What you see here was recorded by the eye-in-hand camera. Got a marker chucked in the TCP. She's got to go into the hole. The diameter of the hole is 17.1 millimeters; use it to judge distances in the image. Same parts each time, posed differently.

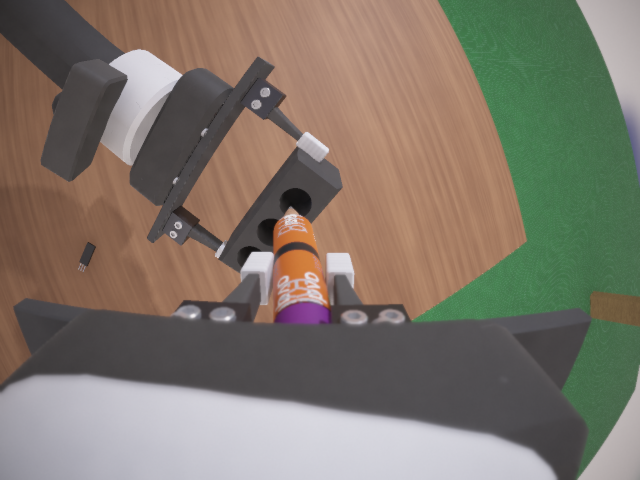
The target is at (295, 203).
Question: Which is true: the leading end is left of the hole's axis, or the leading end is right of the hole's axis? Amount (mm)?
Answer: Left, 2.0 mm

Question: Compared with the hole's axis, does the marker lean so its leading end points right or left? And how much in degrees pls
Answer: Left, 7°

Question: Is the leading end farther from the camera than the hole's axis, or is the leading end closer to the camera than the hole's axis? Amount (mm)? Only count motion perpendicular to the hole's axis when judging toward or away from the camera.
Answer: Farther, 0.5 mm

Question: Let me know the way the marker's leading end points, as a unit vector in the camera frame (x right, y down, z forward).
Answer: [-0.12, -0.45, 0.88]

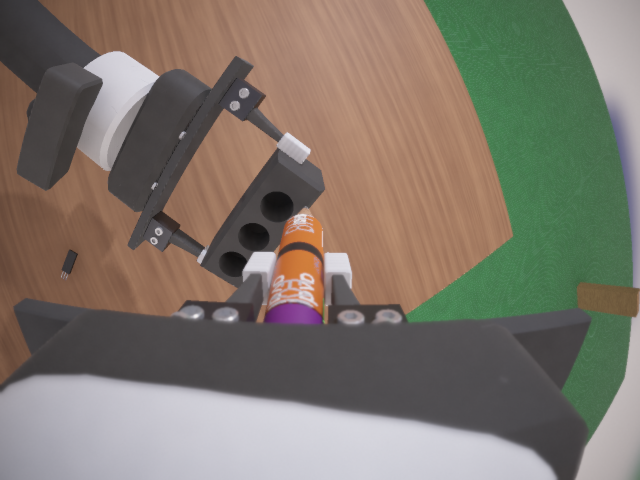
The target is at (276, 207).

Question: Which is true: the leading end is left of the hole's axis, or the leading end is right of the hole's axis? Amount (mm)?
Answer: Right, 14.6 mm

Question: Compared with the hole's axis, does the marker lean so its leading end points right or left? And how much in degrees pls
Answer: Right, 3°

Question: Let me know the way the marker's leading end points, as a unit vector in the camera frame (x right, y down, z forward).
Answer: [0.00, -0.46, 0.89]

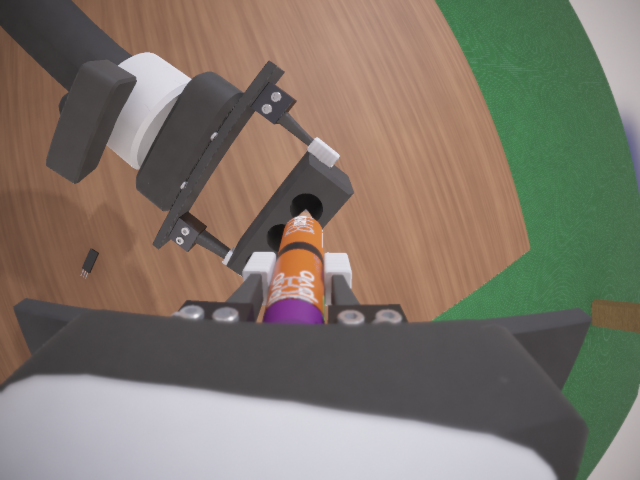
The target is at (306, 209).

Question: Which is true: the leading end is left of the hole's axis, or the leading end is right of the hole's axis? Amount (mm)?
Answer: Left, 0.2 mm

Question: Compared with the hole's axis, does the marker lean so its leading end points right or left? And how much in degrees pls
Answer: 0°

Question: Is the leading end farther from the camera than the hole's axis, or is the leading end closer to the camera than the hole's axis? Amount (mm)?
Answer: 0.0 mm

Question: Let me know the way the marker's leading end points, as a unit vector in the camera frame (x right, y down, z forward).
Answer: [0.00, -0.43, 0.90]

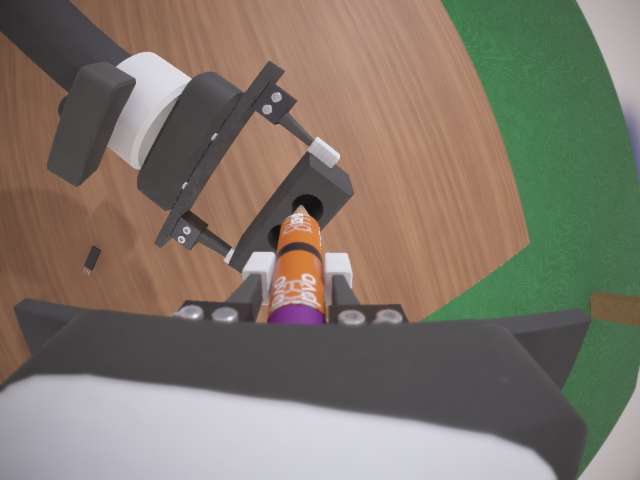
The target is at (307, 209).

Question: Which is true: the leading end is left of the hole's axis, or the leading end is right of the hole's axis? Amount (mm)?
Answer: Left, 3.3 mm

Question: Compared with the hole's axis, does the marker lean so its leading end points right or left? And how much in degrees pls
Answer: Left, 2°

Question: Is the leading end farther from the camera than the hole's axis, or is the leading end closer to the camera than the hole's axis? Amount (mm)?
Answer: Closer, 3.2 mm

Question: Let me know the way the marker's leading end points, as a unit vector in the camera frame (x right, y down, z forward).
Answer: [-0.04, -0.47, 0.88]

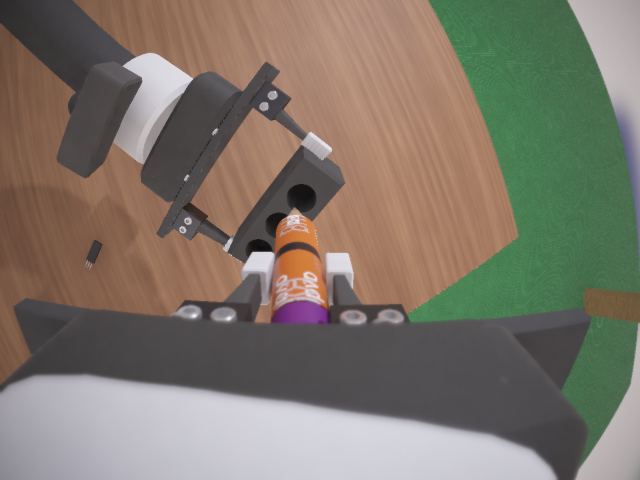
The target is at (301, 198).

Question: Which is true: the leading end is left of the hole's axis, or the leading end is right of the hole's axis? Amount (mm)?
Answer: Left, 3.0 mm

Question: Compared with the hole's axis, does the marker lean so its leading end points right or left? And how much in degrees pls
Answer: Left, 4°

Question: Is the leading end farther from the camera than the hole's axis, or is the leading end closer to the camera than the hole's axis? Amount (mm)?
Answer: Closer, 0.8 mm

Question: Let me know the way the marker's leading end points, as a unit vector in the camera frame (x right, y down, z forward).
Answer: [-0.09, -0.45, 0.89]

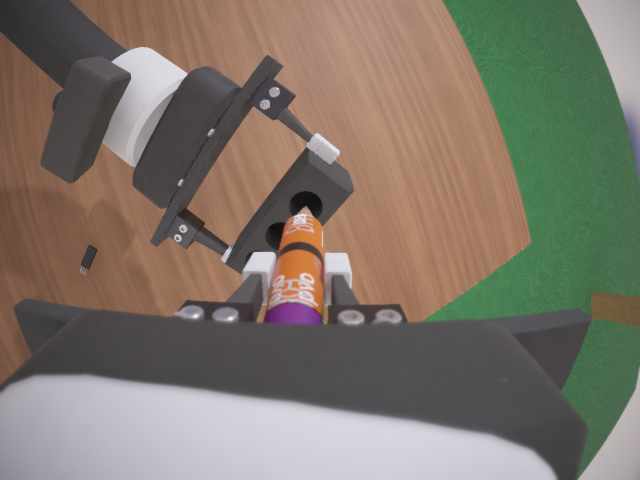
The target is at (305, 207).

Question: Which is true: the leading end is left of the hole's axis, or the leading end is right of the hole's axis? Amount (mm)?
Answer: 0.0 mm

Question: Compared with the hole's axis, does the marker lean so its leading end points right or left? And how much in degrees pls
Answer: 0°

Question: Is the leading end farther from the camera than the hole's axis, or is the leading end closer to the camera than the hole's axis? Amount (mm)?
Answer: 0.0 mm

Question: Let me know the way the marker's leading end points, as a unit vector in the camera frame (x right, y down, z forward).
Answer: [0.00, -0.46, 0.89]

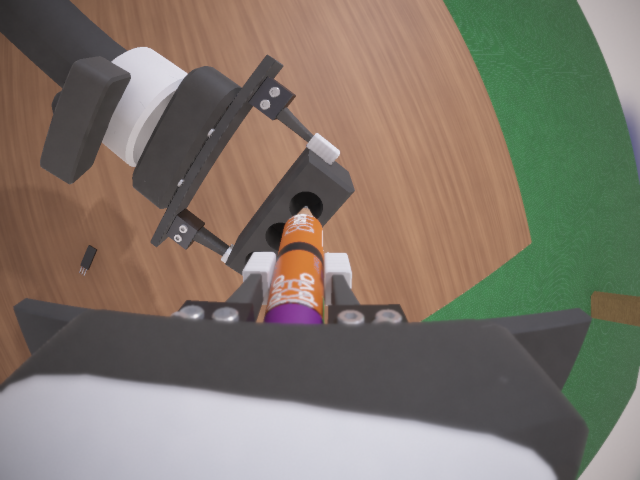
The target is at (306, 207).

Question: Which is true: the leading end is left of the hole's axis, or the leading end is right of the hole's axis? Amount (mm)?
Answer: Left, 0.1 mm

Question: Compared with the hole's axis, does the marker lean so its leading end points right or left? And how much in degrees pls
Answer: 0°

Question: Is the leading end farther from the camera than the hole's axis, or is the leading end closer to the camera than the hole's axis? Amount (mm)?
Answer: 0.0 mm

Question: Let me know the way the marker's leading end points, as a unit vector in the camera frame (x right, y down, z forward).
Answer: [0.00, -0.46, 0.89]

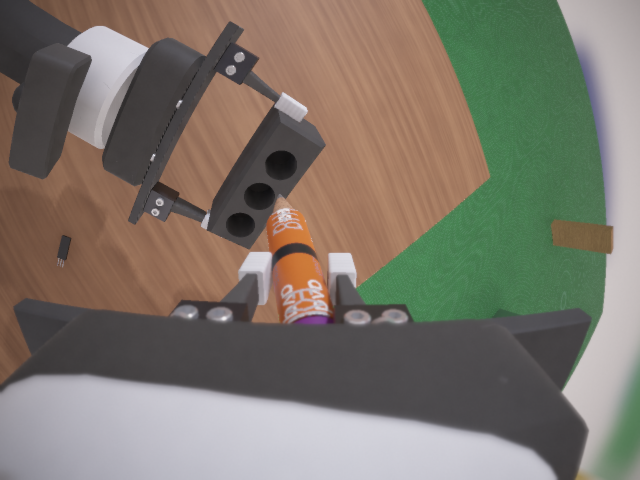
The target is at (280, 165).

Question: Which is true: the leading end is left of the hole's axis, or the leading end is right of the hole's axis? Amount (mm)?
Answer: Left, 3.0 mm

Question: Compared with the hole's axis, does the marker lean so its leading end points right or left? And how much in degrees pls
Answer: Left, 2°

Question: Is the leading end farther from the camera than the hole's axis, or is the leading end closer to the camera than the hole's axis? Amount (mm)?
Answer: Farther, 9.0 mm

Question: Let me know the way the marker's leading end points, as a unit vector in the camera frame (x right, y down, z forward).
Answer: [-0.20, -0.56, 0.80]
